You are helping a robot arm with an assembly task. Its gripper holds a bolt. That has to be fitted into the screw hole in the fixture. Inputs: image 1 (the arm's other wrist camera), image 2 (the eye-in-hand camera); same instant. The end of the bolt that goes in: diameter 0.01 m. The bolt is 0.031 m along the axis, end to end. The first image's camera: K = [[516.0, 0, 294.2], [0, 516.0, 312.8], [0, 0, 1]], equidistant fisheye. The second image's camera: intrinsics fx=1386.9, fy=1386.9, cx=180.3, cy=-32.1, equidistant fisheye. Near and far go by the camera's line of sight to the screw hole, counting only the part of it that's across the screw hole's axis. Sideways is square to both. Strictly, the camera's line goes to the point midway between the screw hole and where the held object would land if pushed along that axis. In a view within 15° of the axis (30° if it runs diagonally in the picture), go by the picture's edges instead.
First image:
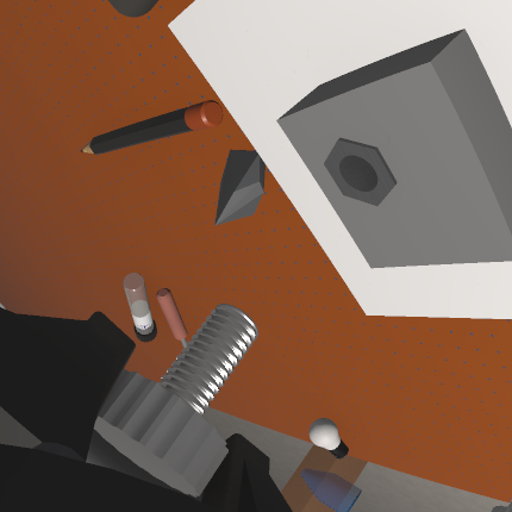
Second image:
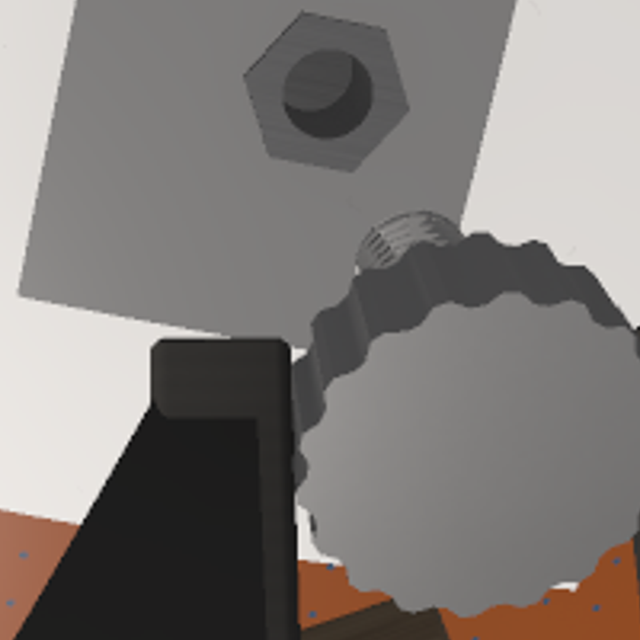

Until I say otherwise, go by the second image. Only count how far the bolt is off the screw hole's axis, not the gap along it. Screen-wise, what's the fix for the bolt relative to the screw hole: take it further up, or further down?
Take it further up on the screen.

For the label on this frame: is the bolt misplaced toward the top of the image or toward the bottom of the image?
Bottom

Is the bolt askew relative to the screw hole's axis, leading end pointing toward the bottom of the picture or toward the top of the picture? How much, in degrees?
5 deg up
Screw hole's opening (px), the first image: (358, 173)
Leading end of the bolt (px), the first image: (237, 320)
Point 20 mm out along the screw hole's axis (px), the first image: (314, 223)
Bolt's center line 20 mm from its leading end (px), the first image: (176, 404)
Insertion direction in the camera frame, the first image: [0.55, -0.70, 0.45]
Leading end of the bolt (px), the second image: (412, 263)
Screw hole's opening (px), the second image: (328, 94)
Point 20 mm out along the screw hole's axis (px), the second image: (355, 134)
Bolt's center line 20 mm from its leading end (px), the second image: (457, 380)
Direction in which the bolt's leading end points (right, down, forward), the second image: [0.00, -0.21, 0.98]
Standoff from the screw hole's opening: 51 mm
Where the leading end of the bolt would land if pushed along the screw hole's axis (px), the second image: (326, 123)
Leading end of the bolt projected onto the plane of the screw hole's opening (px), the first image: (367, 169)
